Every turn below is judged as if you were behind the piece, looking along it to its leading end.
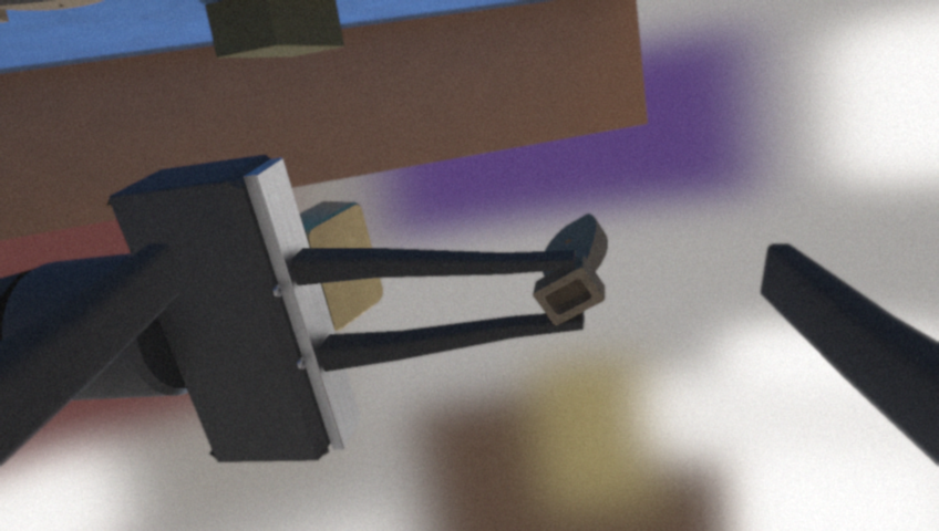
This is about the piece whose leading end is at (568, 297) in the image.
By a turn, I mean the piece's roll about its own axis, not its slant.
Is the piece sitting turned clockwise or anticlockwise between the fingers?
clockwise
